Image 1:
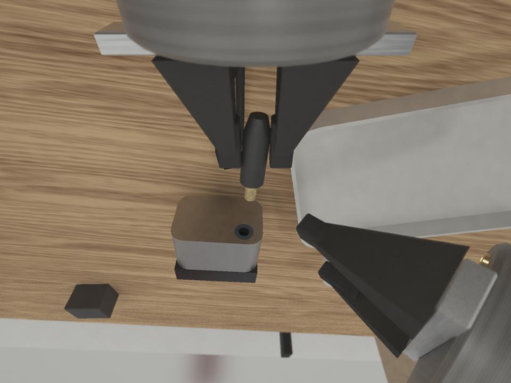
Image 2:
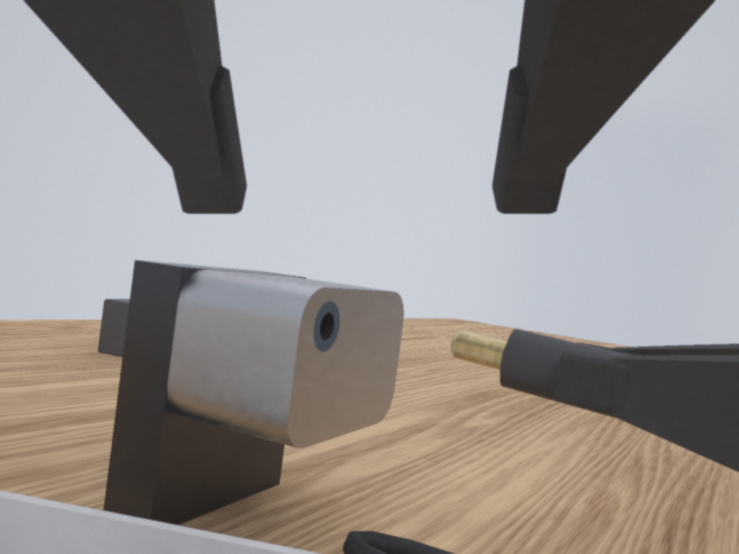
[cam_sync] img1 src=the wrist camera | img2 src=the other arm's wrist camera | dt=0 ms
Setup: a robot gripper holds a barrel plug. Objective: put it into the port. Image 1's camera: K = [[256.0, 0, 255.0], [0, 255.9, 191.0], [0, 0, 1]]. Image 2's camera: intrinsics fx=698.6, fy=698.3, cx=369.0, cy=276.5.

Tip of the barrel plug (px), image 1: [249, 198]
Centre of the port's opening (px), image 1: [243, 231]
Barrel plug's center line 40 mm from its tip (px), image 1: [258, 121]
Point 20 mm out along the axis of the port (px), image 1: [246, 208]
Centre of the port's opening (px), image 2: [327, 326]
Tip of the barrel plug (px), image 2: [454, 343]
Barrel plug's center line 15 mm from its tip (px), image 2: [530, 362]
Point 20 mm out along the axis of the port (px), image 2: [413, 341]
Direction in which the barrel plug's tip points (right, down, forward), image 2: [-0.88, -0.20, 0.44]
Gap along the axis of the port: 29 mm
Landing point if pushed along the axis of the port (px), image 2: [325, 320]
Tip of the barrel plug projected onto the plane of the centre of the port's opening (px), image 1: [245, 233]
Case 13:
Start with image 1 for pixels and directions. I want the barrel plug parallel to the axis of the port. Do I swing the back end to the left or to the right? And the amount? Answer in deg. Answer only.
Right, 0.6°
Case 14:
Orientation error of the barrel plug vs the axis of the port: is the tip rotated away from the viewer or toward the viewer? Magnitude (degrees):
Toward, 4.4°
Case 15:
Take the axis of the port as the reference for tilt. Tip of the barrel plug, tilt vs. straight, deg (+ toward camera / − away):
4.4°
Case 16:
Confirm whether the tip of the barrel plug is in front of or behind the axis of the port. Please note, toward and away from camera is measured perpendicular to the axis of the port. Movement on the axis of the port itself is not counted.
In front
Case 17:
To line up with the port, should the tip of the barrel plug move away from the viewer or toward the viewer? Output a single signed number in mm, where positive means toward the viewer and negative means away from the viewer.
-1
